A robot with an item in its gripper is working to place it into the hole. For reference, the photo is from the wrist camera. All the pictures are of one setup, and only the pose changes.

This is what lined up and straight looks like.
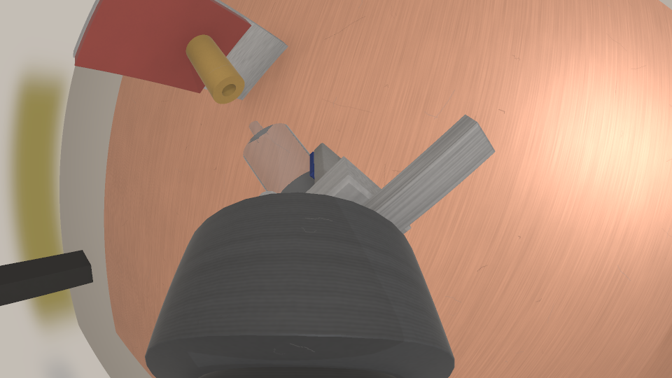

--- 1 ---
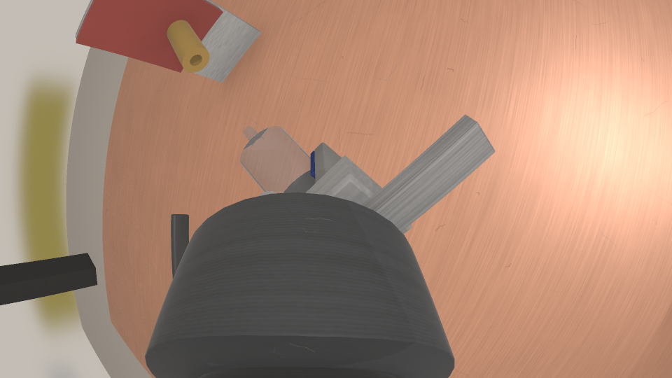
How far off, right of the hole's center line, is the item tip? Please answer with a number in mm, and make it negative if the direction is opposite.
2.7
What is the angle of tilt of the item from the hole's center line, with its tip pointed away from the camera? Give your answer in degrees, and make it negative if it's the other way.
-2.4
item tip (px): (247, 129)
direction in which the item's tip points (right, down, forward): [-0.68, -0.71, 0.19]
